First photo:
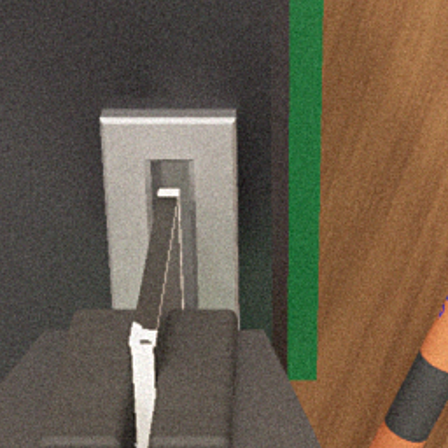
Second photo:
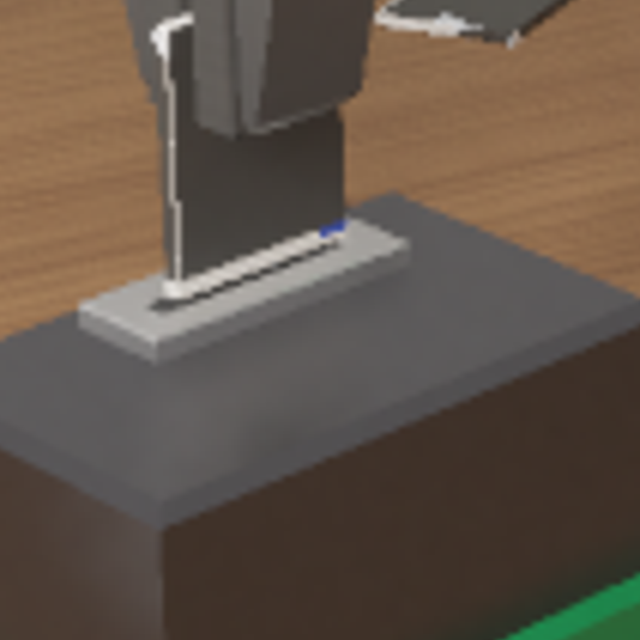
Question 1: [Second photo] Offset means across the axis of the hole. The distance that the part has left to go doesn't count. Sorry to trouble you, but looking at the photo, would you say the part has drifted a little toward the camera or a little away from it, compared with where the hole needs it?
away
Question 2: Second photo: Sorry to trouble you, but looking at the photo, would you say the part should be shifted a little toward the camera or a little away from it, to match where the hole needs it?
toward
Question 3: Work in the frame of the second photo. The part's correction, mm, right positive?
-1.4 mm
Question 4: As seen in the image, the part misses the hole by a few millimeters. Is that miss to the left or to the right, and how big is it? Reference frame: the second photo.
To the right, 1.4 mm
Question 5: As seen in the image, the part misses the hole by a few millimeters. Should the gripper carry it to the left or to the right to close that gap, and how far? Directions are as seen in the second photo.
To the left, 1.4 mm
